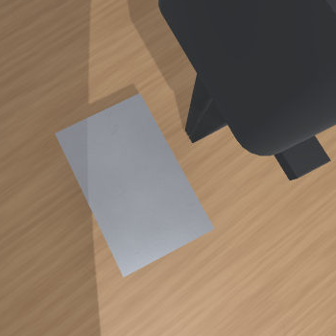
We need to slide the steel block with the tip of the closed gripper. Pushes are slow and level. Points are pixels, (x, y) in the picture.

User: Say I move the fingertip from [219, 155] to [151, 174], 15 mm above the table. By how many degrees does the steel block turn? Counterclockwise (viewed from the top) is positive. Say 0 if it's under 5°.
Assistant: 0
